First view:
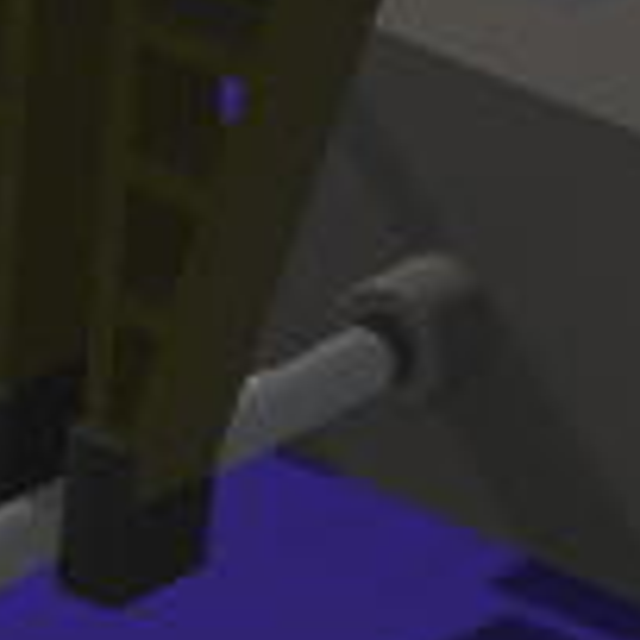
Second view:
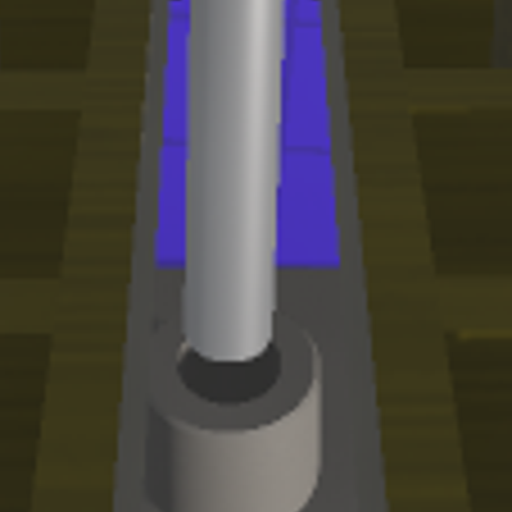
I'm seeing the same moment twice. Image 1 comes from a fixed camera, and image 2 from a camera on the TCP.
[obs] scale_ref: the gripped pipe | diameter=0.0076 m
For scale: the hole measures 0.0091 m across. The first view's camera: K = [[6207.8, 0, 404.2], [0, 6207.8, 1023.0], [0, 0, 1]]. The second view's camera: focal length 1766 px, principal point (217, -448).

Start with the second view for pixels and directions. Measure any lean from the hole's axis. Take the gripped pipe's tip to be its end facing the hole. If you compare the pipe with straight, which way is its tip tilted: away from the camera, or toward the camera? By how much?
Toward the camera, 2 degrees
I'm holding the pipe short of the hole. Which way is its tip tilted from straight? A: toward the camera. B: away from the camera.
A
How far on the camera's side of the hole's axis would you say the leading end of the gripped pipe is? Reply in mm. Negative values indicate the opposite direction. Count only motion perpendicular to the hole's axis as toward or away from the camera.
0
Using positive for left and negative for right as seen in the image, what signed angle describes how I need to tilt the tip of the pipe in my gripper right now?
-2°
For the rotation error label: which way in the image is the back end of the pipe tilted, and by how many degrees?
Right, 2°
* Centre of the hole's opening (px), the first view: (385, 350)
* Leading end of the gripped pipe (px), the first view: (366, 360)
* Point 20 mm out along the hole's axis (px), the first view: (275, 405)
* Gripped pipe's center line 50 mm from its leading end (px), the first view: (69, 513)
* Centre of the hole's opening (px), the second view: (229, 362)
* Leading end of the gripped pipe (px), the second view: (228, 329)
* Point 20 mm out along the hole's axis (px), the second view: (228, 169)
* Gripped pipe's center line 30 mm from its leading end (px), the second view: (236, 19)
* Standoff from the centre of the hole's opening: 4 mm
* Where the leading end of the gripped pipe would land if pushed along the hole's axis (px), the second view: (228, 363)
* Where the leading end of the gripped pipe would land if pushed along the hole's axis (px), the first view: (386, 350)
